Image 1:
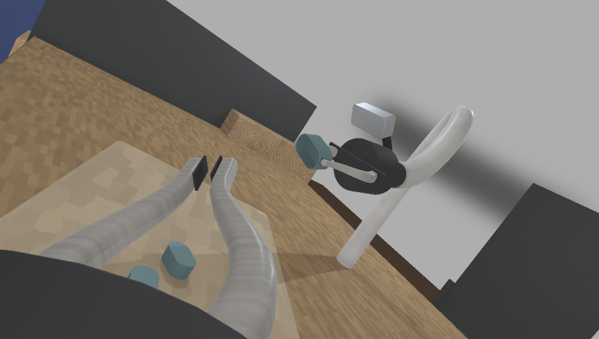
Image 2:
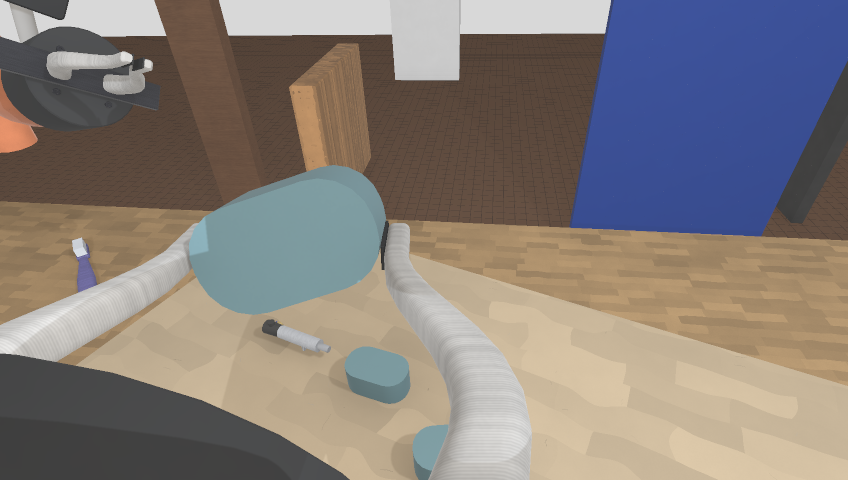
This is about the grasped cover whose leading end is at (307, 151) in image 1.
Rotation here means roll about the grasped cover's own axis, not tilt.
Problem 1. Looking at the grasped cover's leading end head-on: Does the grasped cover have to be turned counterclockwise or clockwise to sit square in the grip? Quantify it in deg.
18° counterclockwise
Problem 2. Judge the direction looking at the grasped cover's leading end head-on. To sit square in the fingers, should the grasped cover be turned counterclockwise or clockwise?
counterclockwise
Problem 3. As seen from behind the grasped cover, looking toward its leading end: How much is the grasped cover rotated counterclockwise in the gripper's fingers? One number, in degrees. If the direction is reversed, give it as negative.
18
